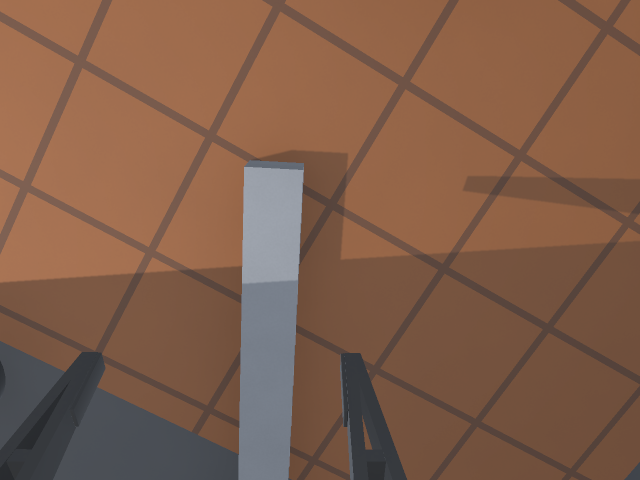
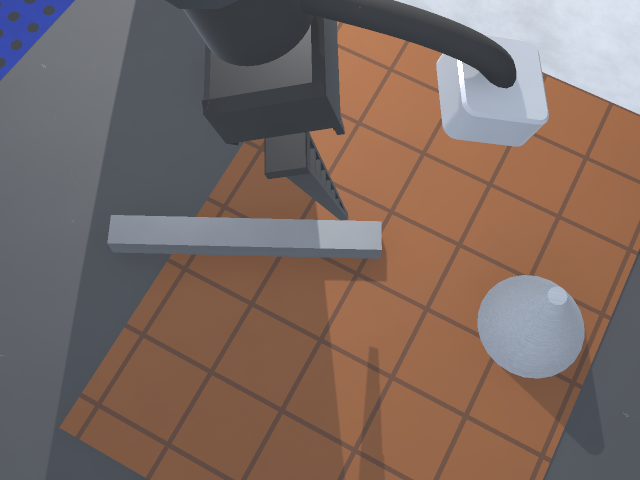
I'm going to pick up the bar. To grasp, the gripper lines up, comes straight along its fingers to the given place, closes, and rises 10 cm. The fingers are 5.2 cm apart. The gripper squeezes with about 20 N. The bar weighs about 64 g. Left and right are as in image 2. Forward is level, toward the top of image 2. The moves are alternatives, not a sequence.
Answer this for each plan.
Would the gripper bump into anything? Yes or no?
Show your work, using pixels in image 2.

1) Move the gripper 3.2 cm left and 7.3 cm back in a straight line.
Path of the gripper's tip: (342, 173) to (287, 289)
Height above the table: 10.4 cm to 10.4 cm
Nothing is in the way.
Answer: No

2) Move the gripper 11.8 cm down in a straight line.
Path of the gripper's tip: (342, 173) to (337, 245)
Height above the table: 10.4 cm to -1.4 cm
After 10.5 cm, a finger hits the table at (333, 205).
Answer: Yes
